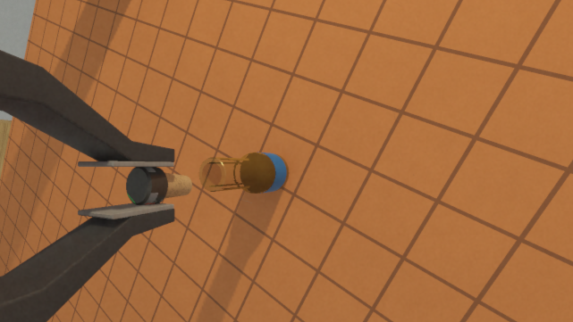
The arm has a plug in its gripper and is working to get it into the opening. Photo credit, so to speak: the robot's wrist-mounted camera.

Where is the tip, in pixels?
(184, 185)
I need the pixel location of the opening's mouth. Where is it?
(211, 174)
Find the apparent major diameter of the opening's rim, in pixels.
25 px
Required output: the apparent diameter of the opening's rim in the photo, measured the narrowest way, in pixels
19 px
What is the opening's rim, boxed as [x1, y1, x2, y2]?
[202, 162, 221, 186]
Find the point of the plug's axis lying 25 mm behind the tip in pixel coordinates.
(145, 185)
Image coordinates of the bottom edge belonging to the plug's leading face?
(185, 195)
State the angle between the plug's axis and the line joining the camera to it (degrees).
44.2°
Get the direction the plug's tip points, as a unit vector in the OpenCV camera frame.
[0.58, 0.05, 0.81]
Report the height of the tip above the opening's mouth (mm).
8.3 mm
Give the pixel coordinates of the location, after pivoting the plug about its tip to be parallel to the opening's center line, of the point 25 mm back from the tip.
(145, 188)
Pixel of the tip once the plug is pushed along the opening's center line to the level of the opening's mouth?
(195, 184)
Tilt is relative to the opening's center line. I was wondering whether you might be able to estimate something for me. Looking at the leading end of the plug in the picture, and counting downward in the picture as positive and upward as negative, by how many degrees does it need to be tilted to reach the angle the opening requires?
-2.9°
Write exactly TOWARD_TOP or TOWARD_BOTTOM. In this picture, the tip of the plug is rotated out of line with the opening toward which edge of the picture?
TOWARD_BOTTOM
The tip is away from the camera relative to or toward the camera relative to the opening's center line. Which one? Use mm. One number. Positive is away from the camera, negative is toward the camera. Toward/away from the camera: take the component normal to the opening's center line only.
11.1
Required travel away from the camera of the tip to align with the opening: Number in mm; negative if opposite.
-11.1
